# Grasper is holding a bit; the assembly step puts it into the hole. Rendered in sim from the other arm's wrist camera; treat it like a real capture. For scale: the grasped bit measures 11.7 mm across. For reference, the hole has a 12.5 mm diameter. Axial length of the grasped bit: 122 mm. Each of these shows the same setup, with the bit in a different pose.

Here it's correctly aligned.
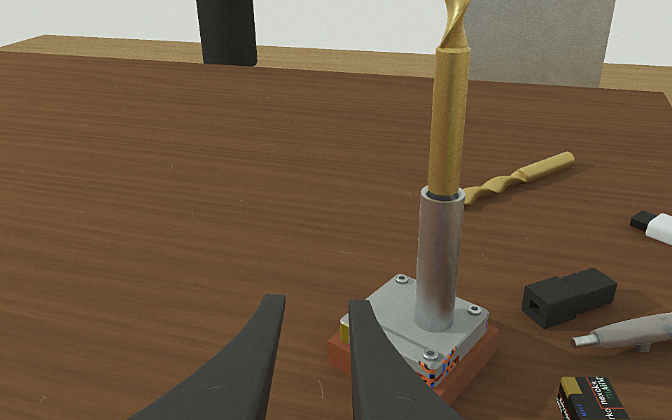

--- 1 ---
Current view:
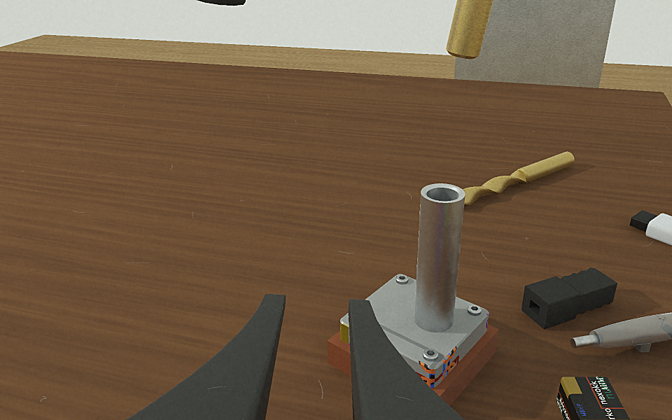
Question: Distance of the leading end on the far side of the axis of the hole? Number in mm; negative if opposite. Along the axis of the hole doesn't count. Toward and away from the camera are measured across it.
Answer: 4.7
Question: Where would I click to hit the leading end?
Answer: (461, 55)
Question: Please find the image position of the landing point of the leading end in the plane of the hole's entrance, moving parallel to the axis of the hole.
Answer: (451, 188)
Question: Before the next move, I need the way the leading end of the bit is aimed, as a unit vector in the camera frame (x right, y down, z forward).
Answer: [-0.14, 0.87, 0.47]

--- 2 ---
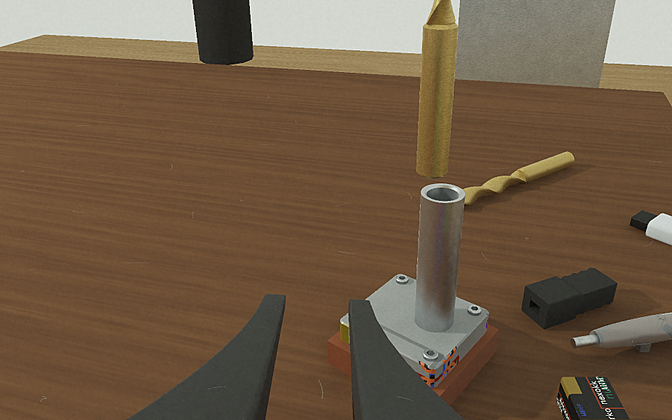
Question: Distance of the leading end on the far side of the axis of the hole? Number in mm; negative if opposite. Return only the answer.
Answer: -1.0
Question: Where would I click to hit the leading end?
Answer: (431, 173)
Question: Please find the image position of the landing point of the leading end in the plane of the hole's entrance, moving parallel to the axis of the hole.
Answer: (430, 193)
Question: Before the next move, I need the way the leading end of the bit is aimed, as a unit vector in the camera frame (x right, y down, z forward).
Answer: [0.02, 0.88, 0.47]

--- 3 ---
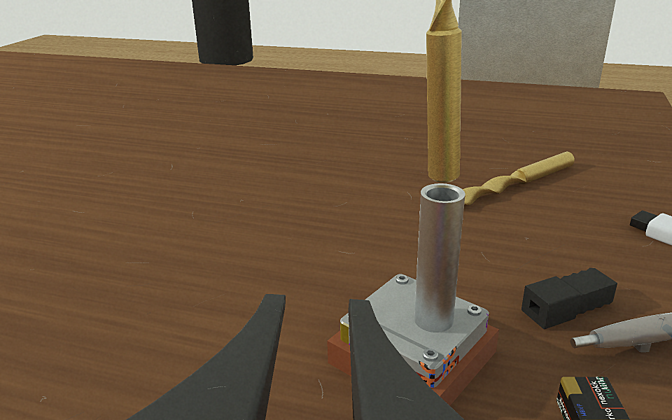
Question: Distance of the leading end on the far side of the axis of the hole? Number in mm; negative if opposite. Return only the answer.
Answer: 0.0
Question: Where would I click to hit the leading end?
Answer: (443, 177)
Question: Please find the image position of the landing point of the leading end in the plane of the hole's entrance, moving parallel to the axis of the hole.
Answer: (442, 192)
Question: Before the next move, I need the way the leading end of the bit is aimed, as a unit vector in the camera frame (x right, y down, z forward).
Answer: [0.09, 0.88, 0.47]

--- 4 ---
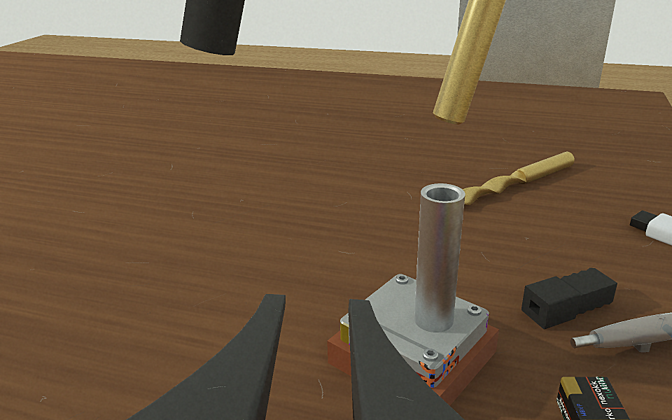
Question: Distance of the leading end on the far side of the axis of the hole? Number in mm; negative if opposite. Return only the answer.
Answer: 0.0
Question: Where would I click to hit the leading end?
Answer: (447, 120)
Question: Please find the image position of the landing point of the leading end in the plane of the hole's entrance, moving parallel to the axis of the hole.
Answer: (442, 192)
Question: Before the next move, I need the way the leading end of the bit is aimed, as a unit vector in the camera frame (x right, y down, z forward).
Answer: [-0.24, 0.90, 0.37]

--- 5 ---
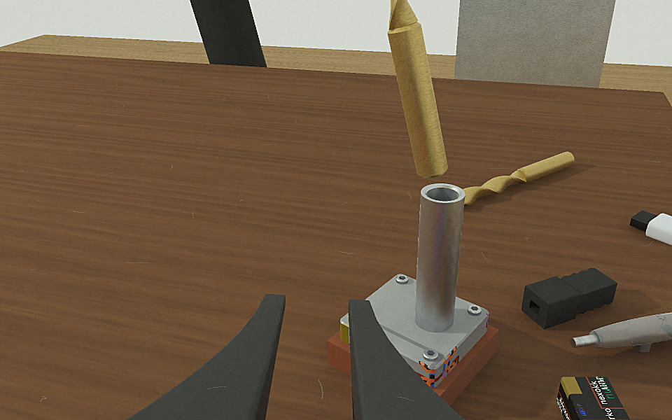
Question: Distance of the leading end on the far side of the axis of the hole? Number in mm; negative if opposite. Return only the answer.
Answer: -1.4
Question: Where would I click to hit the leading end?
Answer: (433, 172)
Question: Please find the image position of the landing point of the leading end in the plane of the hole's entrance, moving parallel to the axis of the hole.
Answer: (431, 193)
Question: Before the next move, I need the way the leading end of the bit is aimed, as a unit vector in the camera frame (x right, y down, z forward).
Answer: [0.25, 0.89, 0.39]
